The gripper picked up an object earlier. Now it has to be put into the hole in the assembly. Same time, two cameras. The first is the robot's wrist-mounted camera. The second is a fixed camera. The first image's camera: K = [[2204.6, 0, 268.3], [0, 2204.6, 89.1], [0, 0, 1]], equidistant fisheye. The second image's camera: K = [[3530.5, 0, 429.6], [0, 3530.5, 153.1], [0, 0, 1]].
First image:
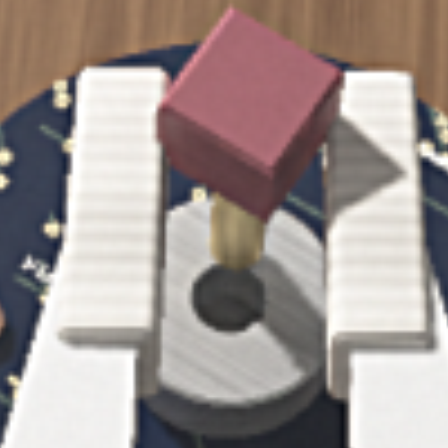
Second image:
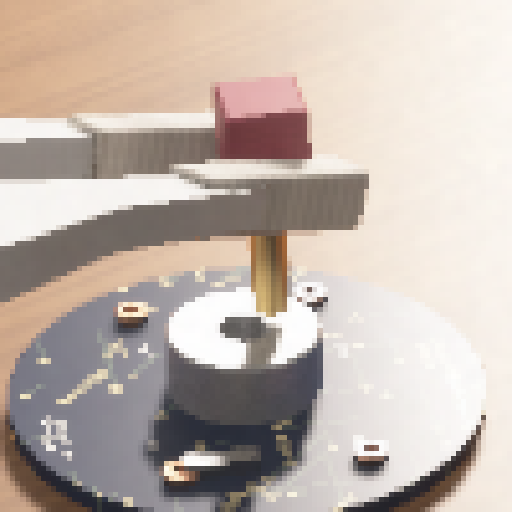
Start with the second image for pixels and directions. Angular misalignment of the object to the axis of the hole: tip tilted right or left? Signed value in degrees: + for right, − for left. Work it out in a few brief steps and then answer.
Tip at (271, 306)
30 mm back along its center line: (260, 98)
If it were straight, that would be at (269, 96)
The difference has a component of 8.9 px left
At about 8.15 px/mm, that's 8.9 / 8.15 = 1.1 mm
Its tail end leans asin(1.1 / 30) = 2° that way, so its tip points right
Answer: 2

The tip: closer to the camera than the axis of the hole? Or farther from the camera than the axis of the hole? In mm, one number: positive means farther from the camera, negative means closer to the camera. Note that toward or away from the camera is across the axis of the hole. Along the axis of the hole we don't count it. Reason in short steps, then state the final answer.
The second image: tip at (271, 306), hole at (243, 327)
The first image: tip at (236, 244), hole at (229, 297)
Let g be the gap along the axis, d the offset away from the second image's camera, and s the offset to the right in the second image
s ≈ 3.6 mm
In the second image it looks 2.6 mm out along the axis: 0.86 g + 0.51 d = 2.6
In the first image it looks 0.1 mm across the axis (right is positive): -0.8 d + 0.6 s = 0.1
Solving: g = 1.5 mm, d = 2.6 mm
Answer: 2.6

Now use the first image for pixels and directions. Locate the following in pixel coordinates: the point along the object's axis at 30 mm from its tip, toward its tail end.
(251, 90)

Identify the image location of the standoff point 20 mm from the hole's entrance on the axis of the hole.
(241, 196)

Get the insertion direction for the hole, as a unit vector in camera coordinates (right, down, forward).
[-0.06, 0.48, 0.87]

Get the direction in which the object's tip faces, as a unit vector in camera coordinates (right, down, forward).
[-0.05, 0.45, 0.89]

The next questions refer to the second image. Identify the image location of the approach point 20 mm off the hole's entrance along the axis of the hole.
(241, 188)

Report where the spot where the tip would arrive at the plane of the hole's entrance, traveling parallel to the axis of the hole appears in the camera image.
(271, 316)

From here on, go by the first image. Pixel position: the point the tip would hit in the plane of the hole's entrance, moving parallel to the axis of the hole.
(235, 251)
